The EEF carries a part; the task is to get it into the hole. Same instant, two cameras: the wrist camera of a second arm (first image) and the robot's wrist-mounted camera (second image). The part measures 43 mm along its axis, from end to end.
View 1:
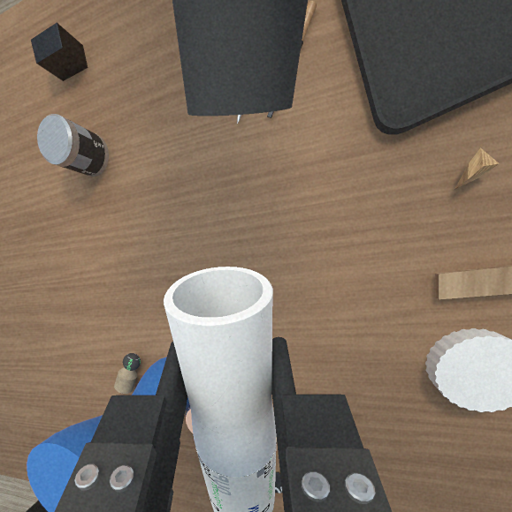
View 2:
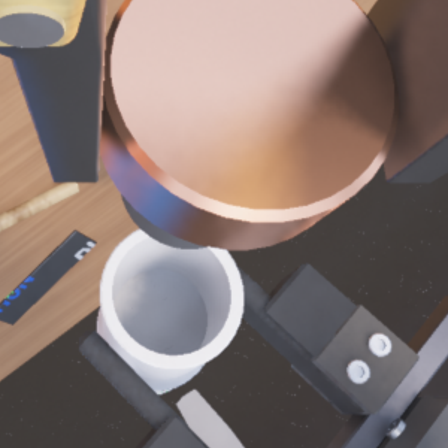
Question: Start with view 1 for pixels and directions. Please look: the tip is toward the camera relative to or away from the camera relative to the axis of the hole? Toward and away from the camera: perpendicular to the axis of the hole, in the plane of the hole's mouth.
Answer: away
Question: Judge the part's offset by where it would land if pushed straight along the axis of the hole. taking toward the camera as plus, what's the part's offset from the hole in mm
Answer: -7.7 mm
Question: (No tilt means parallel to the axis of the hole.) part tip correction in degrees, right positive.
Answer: 4
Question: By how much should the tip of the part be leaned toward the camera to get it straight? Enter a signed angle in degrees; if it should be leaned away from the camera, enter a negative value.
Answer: 4°
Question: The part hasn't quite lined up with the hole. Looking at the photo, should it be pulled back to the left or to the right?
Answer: It should be pulled back to the left.
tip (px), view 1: (238, 110)
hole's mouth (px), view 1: (217, 290)
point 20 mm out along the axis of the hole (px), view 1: (208, 217)
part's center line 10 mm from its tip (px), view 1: (239, 45)
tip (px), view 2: (185, 183)
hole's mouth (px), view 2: (171, 292)
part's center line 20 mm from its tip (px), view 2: (210, 141)
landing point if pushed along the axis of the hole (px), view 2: (168, 236)
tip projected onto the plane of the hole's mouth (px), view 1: (247, 274)
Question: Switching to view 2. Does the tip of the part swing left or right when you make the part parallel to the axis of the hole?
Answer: right
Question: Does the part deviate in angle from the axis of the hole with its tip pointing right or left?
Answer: left
